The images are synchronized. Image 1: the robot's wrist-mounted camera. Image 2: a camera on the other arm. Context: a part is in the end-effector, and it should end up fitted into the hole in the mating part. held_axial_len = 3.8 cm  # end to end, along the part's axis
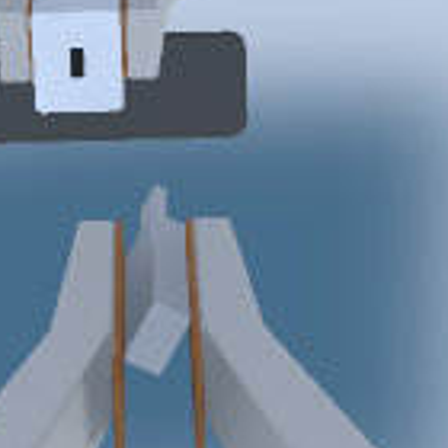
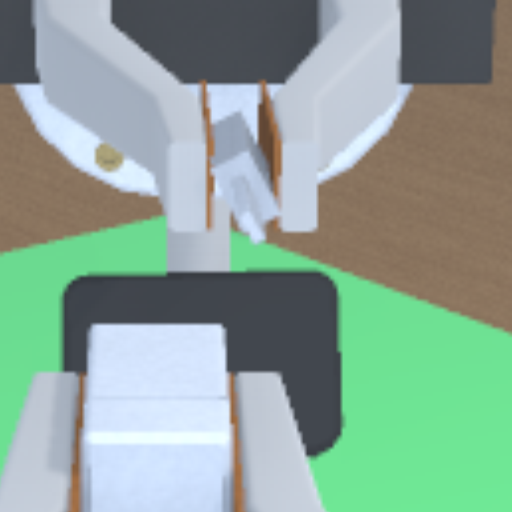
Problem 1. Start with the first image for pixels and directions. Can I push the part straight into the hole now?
Not yet. Tilt the part's back end 4 degrees away from the camera, pivoting on its tip. Turn it 28 degrees counterclockwise, as seen from its back end. Shift the part 9.9 mm left and 5.0 mm towards the camera. Then slide it straight in.
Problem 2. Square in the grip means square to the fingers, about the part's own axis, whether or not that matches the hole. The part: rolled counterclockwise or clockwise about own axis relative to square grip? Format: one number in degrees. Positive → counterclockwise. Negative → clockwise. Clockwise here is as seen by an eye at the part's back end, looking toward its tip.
-28
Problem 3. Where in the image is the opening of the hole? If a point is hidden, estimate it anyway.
(77, 62)
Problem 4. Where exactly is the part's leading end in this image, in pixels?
(153, 198)
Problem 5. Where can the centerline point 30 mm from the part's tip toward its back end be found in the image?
(156, 305)
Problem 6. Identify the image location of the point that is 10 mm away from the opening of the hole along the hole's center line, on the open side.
(75, 91)
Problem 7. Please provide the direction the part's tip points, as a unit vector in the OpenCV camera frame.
[-0.01, -0.41, 0.91]
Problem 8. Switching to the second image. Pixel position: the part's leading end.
(251, 227)
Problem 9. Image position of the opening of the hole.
(156, 398)
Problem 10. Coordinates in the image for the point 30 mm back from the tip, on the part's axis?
(240, 160)
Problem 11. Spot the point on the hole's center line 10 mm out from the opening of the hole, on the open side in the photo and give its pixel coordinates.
(156, 356)
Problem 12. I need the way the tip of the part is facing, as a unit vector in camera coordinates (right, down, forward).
[0.01, 0.35, -0.94]
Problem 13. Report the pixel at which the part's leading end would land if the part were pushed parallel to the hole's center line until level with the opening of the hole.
(265, 341)
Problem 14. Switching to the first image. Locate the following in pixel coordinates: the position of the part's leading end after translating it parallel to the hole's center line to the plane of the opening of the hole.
(150, 98)
